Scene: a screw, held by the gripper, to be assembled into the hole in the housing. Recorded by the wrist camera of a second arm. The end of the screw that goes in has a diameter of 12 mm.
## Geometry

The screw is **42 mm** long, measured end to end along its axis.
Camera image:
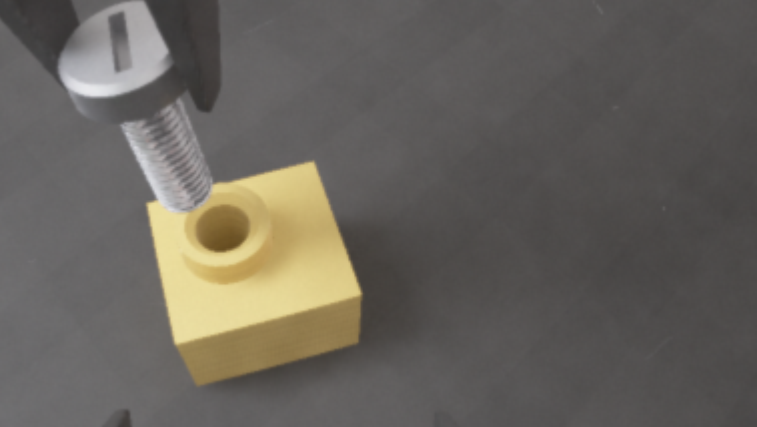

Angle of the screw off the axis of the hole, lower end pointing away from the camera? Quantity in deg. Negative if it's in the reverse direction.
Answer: -4
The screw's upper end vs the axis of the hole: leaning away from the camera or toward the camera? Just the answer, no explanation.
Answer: Away
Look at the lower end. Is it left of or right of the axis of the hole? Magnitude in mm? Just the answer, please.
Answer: 5 mm left
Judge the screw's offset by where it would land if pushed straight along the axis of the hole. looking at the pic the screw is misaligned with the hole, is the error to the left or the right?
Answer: to the left
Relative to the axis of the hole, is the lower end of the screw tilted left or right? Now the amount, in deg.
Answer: 5 degrees right
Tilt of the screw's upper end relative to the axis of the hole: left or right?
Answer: Left
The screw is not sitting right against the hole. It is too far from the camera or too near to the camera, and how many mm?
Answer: Too far from the camera, by 3 mm.
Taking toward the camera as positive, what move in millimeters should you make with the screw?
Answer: 3 mm
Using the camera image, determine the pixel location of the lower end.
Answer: [186, 191]
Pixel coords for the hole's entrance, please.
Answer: [221, 223]
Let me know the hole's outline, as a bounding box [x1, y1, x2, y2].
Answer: [193, 199, 249, 247]
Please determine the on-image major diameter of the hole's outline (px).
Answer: 57
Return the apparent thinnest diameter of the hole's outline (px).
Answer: 48
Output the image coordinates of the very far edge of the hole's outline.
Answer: [214, 200]
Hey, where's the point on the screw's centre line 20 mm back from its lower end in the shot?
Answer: [157, 127]
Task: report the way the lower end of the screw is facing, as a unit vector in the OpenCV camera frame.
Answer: [0.14, 0.57, 0.81]
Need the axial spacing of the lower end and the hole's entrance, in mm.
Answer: 10
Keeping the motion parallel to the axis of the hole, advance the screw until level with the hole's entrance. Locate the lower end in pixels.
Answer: [194, 217]
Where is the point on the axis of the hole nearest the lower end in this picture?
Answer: [214, 197]
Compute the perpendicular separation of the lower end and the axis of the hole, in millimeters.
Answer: 6
